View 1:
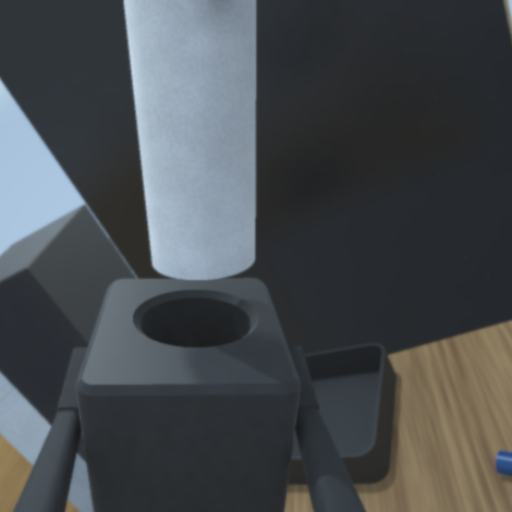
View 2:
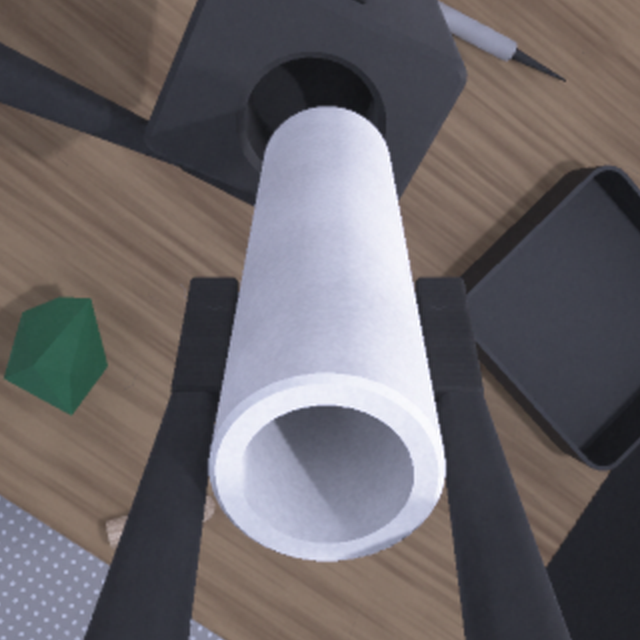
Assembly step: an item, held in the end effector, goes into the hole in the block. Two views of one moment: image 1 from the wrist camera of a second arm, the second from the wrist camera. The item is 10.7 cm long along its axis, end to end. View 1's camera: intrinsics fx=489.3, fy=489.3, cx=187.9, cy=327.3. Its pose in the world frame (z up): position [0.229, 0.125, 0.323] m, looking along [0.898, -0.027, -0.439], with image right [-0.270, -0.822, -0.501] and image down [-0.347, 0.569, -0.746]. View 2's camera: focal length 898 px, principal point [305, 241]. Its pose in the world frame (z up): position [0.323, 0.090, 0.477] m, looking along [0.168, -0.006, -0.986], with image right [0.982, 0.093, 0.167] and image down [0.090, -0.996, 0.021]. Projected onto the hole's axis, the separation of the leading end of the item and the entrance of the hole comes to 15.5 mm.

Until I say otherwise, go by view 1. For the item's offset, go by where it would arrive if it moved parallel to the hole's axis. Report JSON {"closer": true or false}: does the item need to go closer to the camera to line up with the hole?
{"closer": true}
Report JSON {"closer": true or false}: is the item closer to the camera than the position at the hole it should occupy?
{"closer": false}
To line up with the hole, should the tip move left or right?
Left
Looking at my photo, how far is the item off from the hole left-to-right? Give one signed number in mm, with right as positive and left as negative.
+2 mm
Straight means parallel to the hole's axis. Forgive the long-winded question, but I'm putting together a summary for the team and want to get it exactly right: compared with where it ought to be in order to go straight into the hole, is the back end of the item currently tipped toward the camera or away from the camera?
Toward
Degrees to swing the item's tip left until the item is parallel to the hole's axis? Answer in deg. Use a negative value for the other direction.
3
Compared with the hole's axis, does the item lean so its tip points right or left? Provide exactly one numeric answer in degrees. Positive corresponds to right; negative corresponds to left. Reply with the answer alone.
3
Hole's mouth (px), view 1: [195, 315]
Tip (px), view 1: [203, 258]
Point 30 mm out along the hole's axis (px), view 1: [195, 213]
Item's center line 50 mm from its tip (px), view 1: [193, 60]
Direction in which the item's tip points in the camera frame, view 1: [0.06, 0.86, 0.50]
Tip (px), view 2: [326, 168]
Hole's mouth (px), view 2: [311, 125]
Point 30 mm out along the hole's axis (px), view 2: [308, 177]
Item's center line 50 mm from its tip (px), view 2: [326, 266]
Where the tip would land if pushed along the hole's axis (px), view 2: [326, 141]
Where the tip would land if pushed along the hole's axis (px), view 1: [202, 307]
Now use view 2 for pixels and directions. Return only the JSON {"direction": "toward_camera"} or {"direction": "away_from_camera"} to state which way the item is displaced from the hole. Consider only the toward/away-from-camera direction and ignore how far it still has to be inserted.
{"direction": "away_from_camera"}
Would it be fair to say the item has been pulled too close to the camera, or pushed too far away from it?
pushed
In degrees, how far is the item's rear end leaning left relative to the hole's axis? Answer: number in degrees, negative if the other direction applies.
0
